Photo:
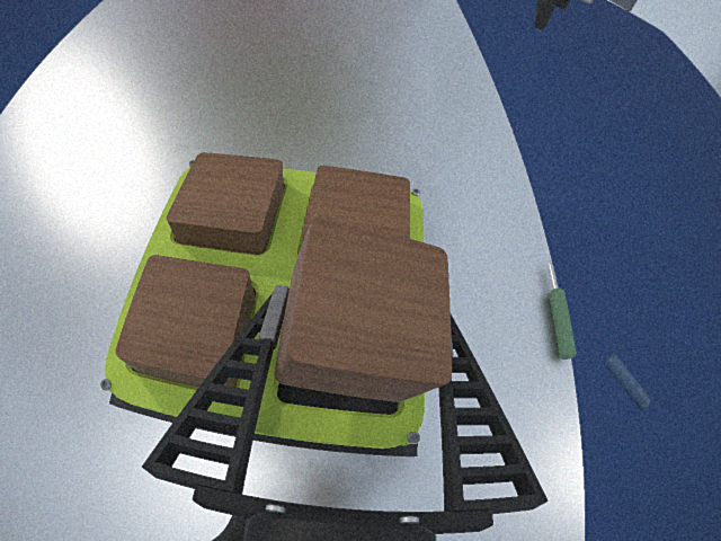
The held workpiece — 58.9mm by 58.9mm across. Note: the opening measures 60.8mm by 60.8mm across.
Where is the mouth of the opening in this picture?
(343, 350)
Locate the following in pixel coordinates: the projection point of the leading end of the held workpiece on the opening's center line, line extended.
(348, 333)
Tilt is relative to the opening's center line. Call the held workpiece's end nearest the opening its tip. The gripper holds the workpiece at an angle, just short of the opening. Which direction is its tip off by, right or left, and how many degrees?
Left, 12 degrees
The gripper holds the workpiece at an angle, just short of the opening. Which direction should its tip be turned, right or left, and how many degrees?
Right, 12 degrees
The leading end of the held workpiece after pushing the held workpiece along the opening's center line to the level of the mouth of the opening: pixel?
(343, 348)
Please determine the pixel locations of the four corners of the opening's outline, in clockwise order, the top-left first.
(293, 289), (403, 304), (400, 414), (274, 400)
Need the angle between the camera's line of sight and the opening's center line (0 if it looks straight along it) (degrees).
19°
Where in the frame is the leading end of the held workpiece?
(348, 330)
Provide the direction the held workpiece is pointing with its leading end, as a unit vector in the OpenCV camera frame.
[-0.35, 0.48, 0.80]
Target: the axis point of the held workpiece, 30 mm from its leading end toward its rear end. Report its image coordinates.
(372, 304)
